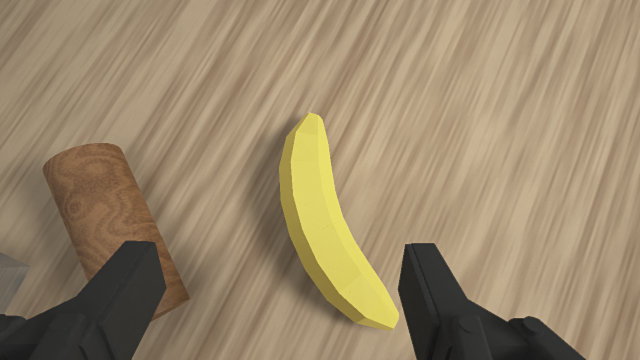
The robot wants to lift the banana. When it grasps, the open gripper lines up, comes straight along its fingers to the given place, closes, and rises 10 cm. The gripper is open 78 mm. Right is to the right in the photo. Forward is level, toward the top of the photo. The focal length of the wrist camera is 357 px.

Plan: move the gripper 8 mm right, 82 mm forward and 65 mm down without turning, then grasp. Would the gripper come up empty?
Yes.

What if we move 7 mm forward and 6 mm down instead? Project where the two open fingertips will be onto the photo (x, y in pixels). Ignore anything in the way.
(170, 243) and (395, 245)

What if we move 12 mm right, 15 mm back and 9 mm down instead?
(203, 310) and (430, 311)

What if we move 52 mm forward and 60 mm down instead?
(218, 158) and (368, 160)

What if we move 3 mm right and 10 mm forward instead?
(173, 232) and (408, 234)

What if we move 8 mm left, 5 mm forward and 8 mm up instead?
(126, 250) and (380, 252)

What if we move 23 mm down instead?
(185, 263) and (386, 264)

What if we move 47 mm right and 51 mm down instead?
(309, 261) and (474, 262)
